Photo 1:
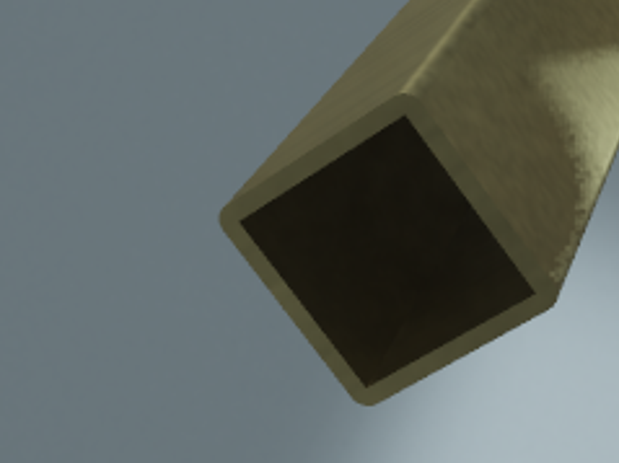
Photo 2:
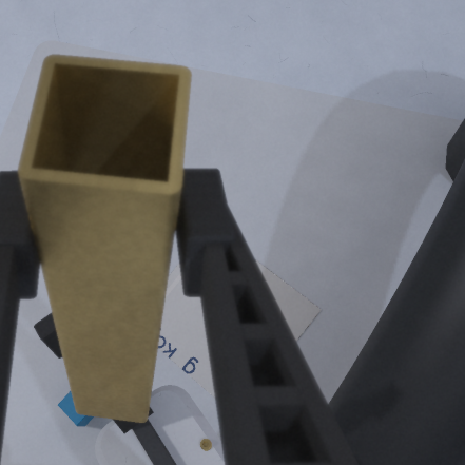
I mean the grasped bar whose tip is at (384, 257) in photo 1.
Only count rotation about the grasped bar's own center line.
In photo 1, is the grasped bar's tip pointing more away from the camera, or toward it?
Toward
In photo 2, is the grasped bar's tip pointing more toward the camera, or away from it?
Away
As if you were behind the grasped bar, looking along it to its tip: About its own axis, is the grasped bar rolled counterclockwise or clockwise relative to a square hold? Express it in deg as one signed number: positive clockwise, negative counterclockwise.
+8
